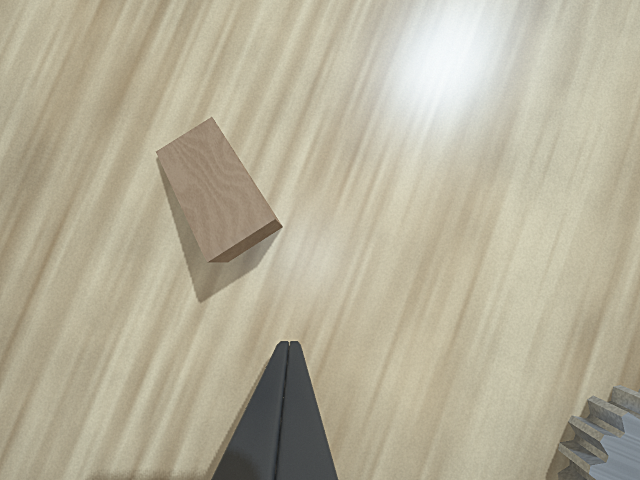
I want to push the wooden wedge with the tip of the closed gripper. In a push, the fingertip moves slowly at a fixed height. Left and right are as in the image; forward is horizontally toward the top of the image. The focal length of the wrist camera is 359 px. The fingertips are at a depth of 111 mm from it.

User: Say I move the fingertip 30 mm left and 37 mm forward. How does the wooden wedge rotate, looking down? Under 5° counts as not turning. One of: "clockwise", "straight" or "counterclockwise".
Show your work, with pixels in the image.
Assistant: The push goes from (289, 345) to (195, 225).
In the image, it goes mostly up.
The center of mass is at (223, 200).
The push's line passes left of the center of mass.
Pushing up, left of the center of mass, turns it clockwise.
Answer: clockwise

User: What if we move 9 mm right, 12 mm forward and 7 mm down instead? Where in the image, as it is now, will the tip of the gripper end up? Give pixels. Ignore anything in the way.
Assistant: (318, 302)

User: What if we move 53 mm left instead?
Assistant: (117, 344)
